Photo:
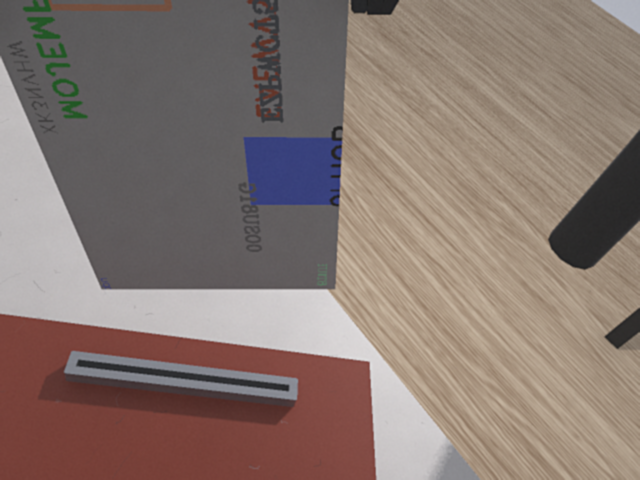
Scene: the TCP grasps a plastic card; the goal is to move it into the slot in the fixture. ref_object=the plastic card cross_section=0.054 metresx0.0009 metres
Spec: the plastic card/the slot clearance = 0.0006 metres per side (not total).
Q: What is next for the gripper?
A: Swing the plastic card's tail end 12° right, pivoting on its leading end. Shift the plastic card 5.4 mm left and 5.4 mm to the near side. Then push it straight in.
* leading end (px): (219, 288)
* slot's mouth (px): (186, 375)
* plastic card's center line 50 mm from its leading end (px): (183, 102)
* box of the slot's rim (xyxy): [77, 359, 288, 391]
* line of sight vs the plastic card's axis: 40°
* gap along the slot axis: 31.2 mm
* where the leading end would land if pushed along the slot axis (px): (208, 359)
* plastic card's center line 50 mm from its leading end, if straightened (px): (245, 107)
